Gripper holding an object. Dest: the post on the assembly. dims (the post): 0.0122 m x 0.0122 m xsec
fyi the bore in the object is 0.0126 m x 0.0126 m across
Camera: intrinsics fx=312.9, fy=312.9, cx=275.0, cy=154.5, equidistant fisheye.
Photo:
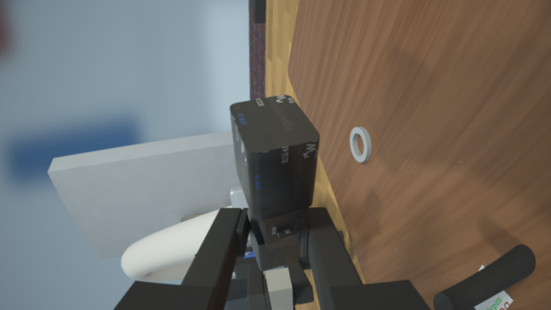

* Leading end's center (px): (273, 250)
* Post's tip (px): (278, 279)
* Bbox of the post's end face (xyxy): [265, 267, 292, 291]
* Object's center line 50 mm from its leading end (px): (272, 169)
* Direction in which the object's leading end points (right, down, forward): [0.01, 0.77, 0.64]
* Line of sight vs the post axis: 26°
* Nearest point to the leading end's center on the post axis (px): (275, 252)
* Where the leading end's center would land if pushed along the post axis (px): (277, 277)

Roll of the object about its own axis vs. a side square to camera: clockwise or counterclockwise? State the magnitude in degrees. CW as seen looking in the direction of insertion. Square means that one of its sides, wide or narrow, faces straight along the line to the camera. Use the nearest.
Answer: Counterclockwise, 17°

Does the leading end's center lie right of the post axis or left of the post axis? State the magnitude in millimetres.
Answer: Left, 0.5 mm

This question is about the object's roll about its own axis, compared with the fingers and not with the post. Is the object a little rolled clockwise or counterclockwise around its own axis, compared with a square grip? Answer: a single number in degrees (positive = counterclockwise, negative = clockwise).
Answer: 18

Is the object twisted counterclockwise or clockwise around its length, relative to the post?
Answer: Counterclockwise

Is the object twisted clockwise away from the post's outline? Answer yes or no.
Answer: No

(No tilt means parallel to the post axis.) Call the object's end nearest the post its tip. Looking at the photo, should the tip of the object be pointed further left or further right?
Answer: It should be pointed further right.
